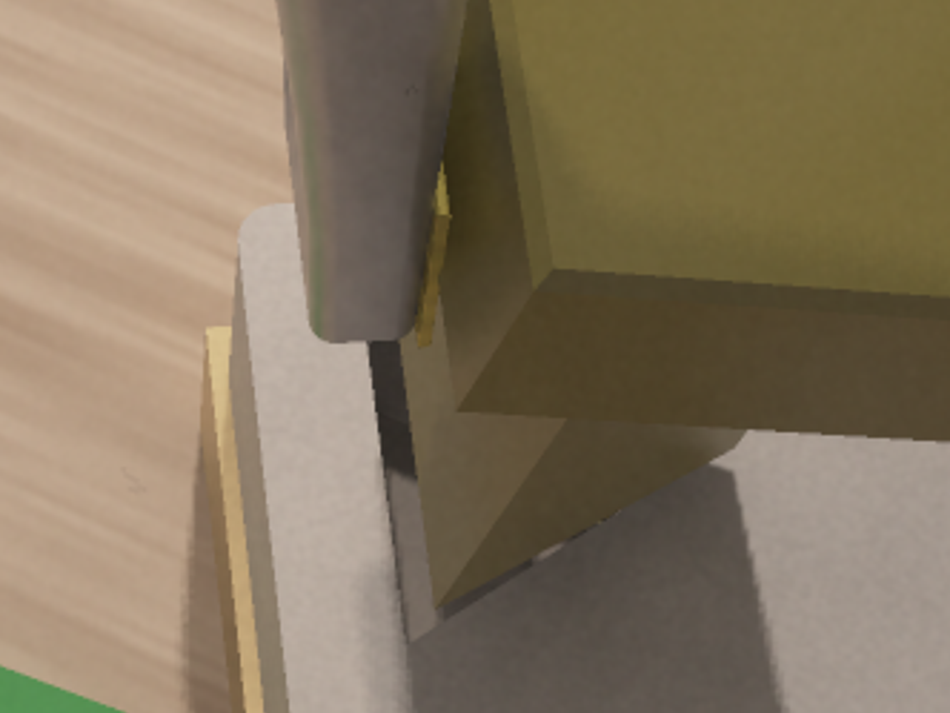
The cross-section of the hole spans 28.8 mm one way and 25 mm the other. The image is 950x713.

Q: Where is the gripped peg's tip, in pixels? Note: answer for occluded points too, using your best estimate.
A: (514, 444)

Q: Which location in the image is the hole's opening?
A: (498, 455)

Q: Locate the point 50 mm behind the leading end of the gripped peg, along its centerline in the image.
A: (785, 45)

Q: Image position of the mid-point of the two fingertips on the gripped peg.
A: (718, 211)

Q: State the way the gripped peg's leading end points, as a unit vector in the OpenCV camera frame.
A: [-0.26, 0.55, 0.80]

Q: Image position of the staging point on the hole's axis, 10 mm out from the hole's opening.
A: (511, 384)

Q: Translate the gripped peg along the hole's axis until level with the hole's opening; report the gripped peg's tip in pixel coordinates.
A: (509, 468)

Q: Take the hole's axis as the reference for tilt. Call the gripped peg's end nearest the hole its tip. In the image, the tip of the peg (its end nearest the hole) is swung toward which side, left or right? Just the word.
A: left

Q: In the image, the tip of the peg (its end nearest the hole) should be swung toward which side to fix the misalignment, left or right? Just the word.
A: right

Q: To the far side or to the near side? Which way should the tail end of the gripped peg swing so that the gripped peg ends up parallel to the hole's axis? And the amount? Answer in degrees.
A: Near side, 3°

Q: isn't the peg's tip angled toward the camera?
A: yes

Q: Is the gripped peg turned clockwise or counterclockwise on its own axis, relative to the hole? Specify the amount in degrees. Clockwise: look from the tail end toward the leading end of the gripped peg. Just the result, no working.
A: 0°

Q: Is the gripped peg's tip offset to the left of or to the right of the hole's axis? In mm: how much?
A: Right, 1 mm

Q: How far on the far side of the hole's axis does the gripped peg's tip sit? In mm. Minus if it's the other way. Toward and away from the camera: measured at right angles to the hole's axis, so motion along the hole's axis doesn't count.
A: -1

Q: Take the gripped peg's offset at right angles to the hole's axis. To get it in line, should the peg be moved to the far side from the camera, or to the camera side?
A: To the far side from the camera, 1 mm.
